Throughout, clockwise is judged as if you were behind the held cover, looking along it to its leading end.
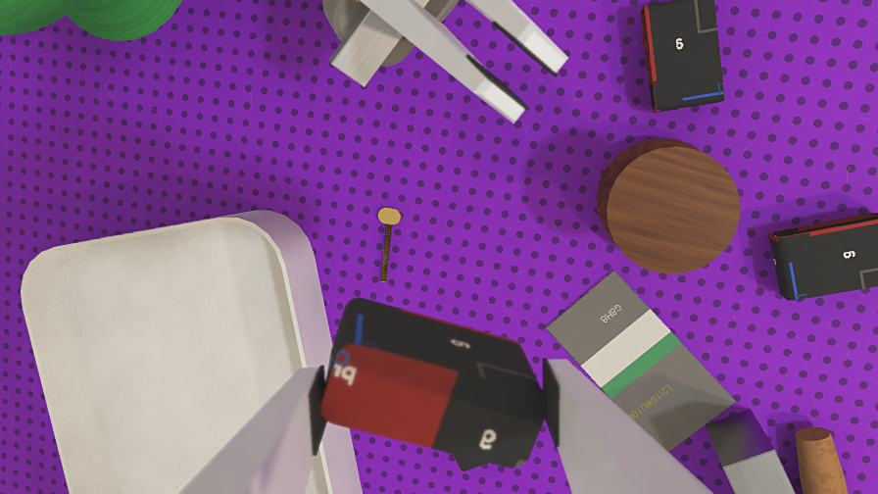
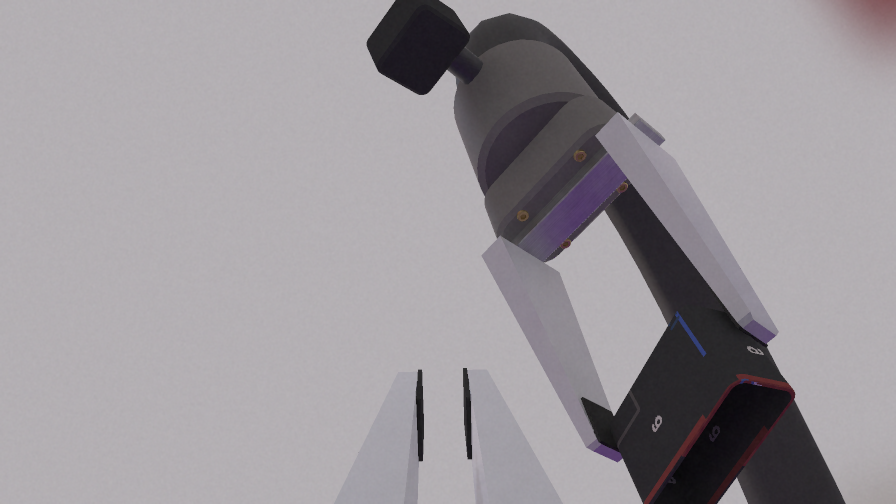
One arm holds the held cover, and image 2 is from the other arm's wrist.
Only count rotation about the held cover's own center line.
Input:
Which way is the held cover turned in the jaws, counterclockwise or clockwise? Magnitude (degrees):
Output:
clockwise, 20°

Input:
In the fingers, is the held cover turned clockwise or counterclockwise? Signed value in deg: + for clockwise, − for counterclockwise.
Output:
20
